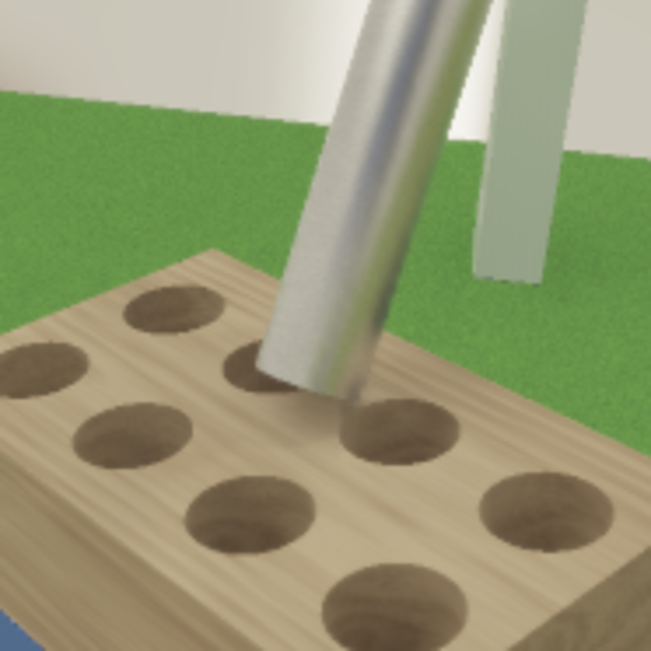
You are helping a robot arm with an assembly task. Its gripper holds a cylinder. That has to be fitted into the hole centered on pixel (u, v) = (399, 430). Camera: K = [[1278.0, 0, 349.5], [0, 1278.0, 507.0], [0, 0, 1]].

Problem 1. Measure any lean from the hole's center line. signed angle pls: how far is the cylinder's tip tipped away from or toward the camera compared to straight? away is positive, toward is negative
-24°

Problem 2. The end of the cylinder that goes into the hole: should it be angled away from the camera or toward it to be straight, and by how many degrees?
Away from the camera, 24°

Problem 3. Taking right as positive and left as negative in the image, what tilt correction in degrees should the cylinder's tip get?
21°

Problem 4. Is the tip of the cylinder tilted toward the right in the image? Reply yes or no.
no

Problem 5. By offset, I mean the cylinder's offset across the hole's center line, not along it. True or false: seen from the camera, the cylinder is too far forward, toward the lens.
False

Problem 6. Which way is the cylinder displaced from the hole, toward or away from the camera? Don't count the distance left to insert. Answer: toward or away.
away

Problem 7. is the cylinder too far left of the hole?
yes

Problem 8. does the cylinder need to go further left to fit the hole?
no
